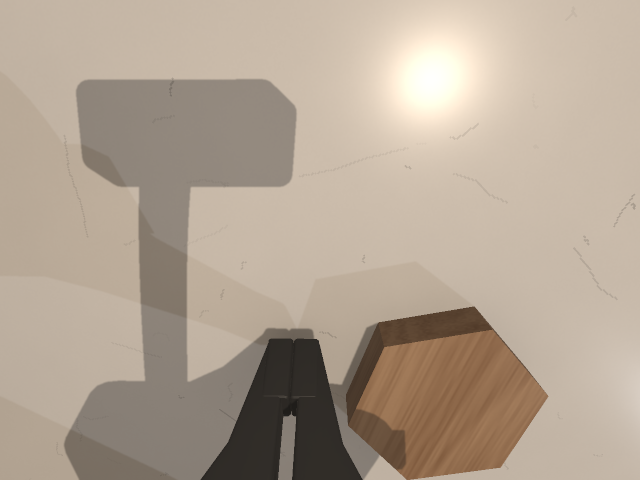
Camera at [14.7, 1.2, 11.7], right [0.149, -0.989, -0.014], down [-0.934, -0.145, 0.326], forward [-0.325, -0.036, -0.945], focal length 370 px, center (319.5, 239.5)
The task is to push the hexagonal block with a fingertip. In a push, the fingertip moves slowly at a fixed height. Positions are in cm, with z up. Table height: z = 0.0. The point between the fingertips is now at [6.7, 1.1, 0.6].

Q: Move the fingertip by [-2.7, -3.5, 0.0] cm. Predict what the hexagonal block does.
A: It slides, and turns counterclockwise by about 35° (seen from above).

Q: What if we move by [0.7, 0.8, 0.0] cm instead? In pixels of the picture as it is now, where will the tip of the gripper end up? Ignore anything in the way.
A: [273, 327]
